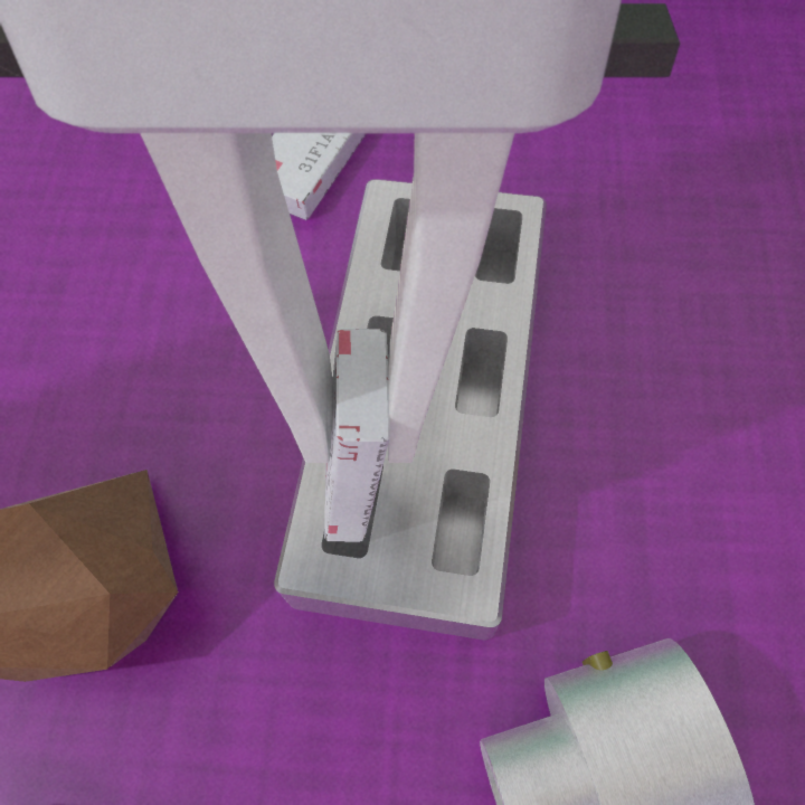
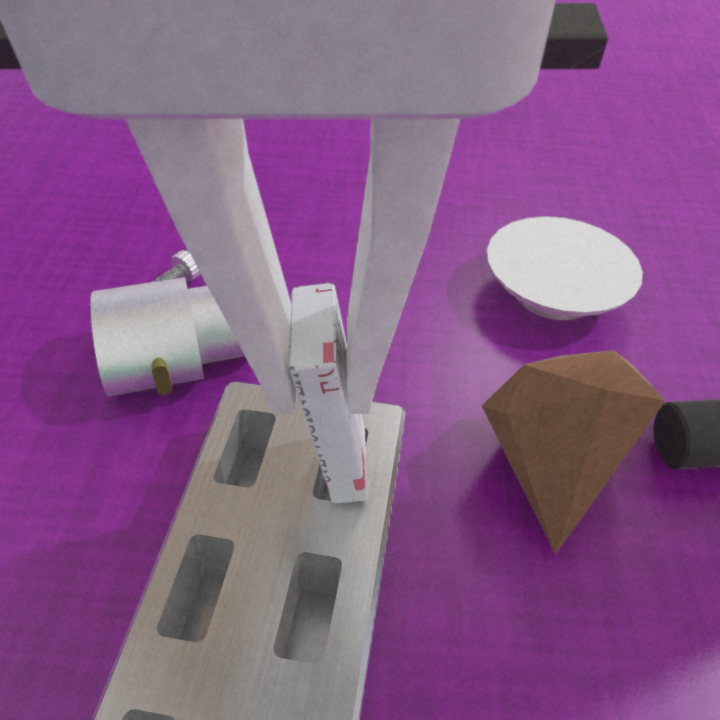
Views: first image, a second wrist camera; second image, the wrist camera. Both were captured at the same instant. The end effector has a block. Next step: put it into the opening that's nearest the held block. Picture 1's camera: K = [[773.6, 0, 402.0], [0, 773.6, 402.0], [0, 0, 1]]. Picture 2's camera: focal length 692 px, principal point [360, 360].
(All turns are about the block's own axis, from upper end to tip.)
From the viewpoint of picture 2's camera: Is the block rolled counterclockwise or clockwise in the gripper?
Counterclockwise
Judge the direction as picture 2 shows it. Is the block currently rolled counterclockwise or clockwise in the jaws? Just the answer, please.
Counterclockwise
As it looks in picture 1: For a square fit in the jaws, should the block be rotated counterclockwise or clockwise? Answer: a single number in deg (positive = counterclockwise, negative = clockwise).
-2
